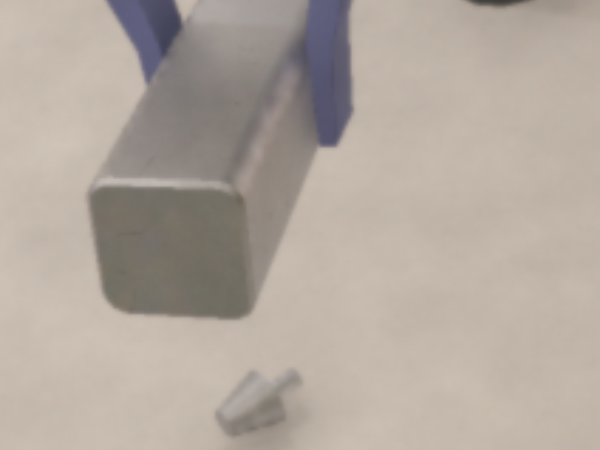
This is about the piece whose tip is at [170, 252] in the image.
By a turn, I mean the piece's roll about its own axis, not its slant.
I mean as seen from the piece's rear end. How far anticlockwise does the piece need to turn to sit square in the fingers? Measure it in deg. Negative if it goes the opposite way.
-3.2
